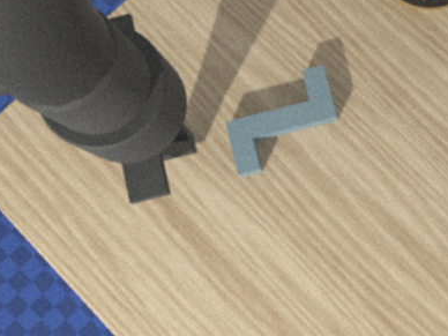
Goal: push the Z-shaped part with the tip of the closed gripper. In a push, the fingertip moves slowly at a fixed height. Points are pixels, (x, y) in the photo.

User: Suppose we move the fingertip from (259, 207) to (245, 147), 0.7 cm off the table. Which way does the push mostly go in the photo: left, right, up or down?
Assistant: up

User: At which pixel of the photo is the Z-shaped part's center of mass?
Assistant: (282, 121)

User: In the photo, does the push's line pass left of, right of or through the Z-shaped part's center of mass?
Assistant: Left of it

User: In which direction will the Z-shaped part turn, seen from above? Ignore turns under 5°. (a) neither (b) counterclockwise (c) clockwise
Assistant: c
